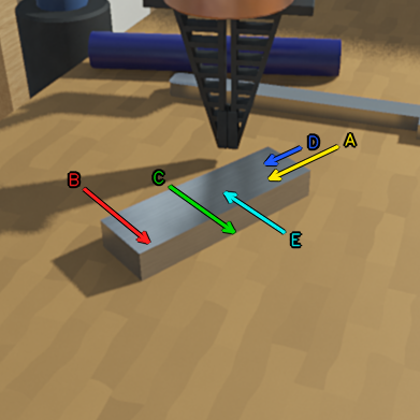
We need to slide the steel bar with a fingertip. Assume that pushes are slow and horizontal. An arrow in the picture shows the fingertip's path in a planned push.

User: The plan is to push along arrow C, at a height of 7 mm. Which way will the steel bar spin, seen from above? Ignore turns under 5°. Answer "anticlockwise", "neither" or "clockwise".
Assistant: anticlockwise
